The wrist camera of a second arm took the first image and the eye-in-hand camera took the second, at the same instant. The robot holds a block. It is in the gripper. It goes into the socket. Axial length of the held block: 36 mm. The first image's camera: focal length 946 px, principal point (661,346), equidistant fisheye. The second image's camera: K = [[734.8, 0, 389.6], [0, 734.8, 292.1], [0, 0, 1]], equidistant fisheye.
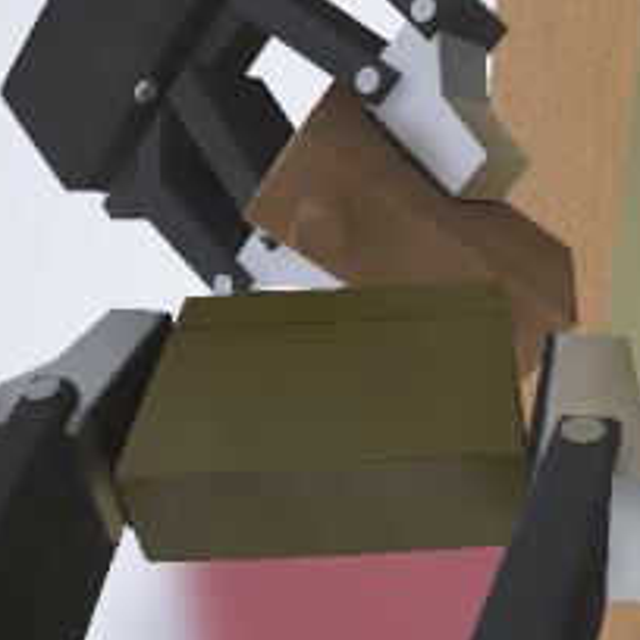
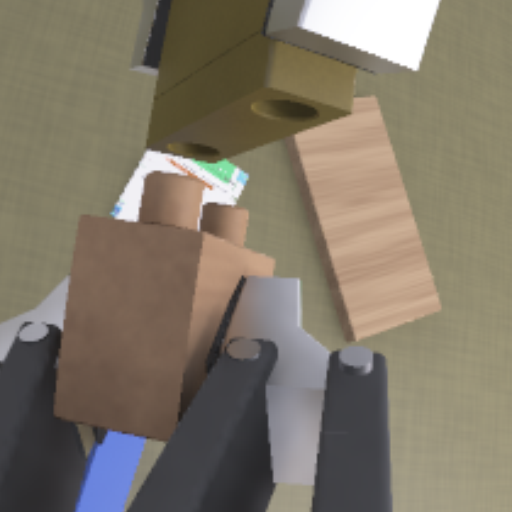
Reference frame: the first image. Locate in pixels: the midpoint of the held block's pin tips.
(406,297)
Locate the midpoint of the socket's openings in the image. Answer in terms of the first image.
(345,331)
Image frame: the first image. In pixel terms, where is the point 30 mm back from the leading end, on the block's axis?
(424,213)
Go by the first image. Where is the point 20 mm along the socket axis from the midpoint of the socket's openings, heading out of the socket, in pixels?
(355,266)
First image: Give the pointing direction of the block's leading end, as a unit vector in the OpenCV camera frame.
[0.12, 0.55, -0.83]
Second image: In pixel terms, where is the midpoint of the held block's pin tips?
(204,193)
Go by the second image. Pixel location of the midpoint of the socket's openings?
(233,132)
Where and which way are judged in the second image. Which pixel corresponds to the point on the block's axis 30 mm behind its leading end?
(177,370)
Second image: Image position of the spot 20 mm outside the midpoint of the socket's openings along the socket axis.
(218,256)
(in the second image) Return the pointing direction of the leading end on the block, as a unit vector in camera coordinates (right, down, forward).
[0.15, -0.99, 0.02]
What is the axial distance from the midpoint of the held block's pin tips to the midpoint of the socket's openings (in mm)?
9 mm
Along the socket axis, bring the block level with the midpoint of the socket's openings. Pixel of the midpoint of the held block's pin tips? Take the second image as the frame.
(211,142)
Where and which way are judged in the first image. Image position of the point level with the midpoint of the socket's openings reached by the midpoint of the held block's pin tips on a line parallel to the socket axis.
(404,327)
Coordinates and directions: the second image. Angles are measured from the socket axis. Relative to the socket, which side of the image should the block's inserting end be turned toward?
Left
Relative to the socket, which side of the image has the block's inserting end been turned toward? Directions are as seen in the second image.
Right
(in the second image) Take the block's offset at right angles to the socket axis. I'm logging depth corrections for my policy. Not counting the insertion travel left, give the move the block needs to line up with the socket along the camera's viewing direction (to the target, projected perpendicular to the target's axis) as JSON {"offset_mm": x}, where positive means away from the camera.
{"offset_mm": -8}
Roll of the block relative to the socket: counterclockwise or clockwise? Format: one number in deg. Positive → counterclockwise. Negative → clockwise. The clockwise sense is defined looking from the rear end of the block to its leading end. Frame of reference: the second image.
+39
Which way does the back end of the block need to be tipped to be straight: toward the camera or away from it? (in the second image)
The back end needs to be tipped toward the camera.
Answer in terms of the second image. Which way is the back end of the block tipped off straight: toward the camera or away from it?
The back end is tipped away from the camera.
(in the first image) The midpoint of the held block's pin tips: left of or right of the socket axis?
Right
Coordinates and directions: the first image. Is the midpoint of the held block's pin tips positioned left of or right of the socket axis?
Right
